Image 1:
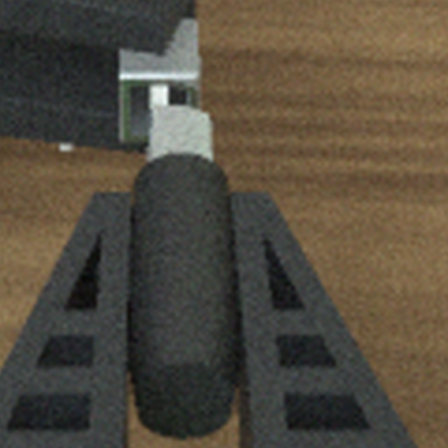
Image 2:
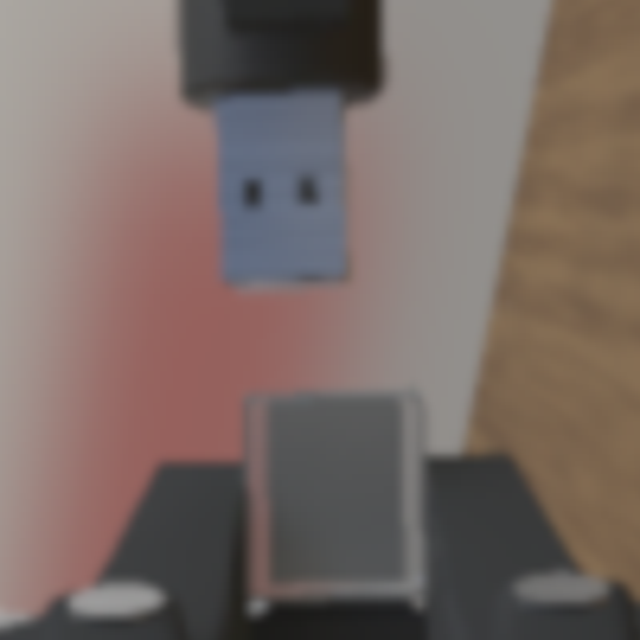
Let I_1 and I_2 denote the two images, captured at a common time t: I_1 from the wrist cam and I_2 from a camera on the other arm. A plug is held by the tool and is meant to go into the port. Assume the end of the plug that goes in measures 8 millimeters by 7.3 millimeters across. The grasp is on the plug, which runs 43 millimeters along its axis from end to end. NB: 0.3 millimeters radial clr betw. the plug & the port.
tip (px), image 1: (178, 129)
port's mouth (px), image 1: (159, 110)
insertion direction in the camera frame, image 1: [-0.01, -0.58, 0.81]
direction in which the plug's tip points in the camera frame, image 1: [0.00, -0.57, 0.82]
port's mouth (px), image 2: (332, 395)
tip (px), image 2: (289, 285)
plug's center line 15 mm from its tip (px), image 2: (281, 53)
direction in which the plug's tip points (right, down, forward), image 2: [0.04, 1.00, 0.07]
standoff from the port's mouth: 7.3 mm
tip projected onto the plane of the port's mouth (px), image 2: (292, 397)
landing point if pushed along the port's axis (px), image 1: (177, 94)

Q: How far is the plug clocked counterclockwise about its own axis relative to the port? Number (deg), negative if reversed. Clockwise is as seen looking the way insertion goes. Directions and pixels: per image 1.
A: -5

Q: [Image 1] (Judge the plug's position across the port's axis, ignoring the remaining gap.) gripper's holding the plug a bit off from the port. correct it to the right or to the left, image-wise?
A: to the left

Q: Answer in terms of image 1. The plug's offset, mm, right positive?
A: 2.5 mm

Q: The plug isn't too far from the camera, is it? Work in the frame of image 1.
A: No, it isn't.

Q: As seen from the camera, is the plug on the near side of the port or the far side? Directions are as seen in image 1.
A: near
